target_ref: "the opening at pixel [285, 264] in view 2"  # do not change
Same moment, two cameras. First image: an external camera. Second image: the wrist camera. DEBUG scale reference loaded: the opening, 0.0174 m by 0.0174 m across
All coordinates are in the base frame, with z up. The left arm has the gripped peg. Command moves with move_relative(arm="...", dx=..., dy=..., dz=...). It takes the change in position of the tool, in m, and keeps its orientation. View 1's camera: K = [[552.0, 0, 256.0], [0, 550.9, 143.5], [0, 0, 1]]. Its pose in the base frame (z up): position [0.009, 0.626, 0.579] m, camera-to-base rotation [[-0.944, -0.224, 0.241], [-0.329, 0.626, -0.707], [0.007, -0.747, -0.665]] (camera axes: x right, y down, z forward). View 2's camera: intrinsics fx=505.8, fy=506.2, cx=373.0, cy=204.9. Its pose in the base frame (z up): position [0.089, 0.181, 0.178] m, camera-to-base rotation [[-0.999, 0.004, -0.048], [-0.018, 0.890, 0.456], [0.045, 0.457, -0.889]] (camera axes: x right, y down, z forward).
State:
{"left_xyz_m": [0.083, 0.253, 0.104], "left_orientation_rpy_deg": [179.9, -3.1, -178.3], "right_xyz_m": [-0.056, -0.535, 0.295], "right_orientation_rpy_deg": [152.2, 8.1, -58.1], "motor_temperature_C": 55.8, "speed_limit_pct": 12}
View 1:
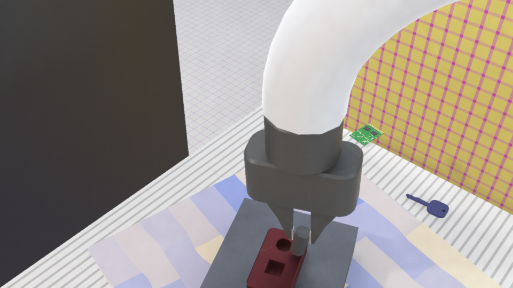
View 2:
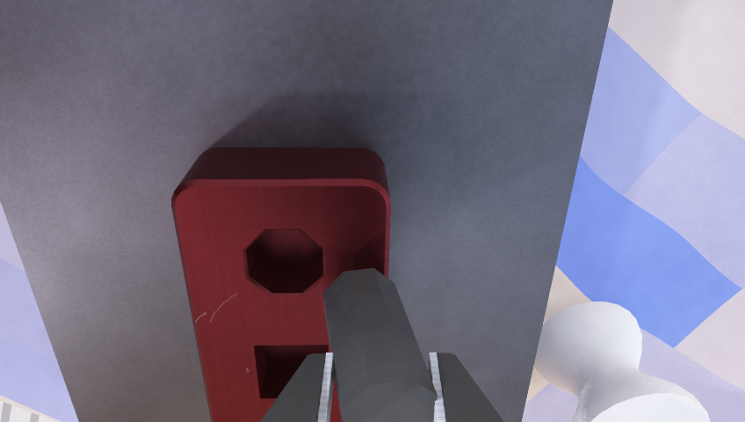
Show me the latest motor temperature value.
55.8 C
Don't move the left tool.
move_relative(arm="left", dx=0.000, dy=0.000, dz=0.000)
